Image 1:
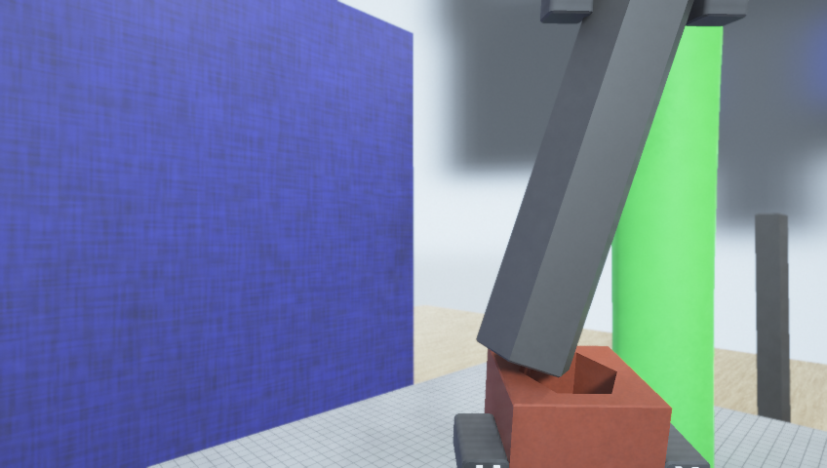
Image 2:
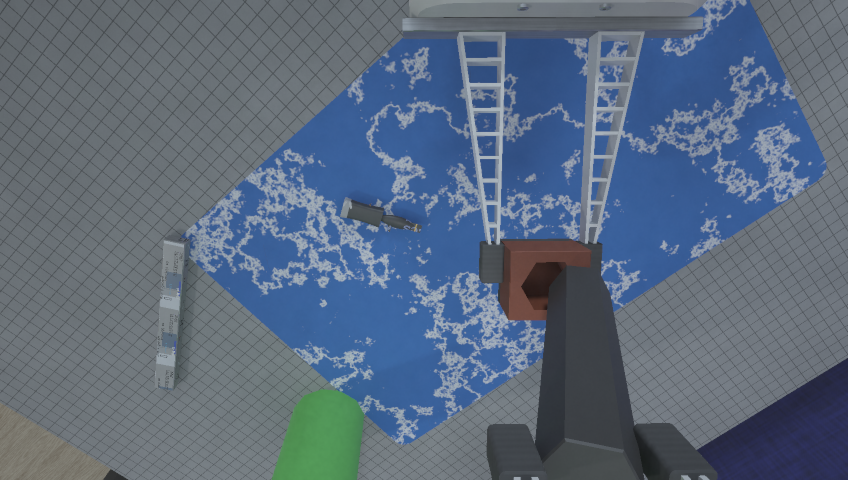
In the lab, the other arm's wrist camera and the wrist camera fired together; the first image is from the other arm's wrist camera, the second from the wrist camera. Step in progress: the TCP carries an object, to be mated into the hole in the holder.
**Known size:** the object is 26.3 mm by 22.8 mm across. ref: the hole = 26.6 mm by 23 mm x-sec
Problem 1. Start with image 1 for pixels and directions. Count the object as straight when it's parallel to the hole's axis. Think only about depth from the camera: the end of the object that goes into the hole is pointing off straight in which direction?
Toward the camera
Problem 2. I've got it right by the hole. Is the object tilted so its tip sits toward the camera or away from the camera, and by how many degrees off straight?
Tip toward the camera, 14°
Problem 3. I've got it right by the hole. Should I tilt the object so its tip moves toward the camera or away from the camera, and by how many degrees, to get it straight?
Tip away from the camera, 14°
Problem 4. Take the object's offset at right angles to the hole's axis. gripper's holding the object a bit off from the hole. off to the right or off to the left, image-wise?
to the left
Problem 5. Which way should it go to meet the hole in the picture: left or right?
Right
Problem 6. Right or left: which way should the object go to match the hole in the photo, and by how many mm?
Right, 11.9 mm
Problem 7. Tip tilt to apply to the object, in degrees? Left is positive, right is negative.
-14°
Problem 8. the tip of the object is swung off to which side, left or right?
left
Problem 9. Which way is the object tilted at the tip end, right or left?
Left
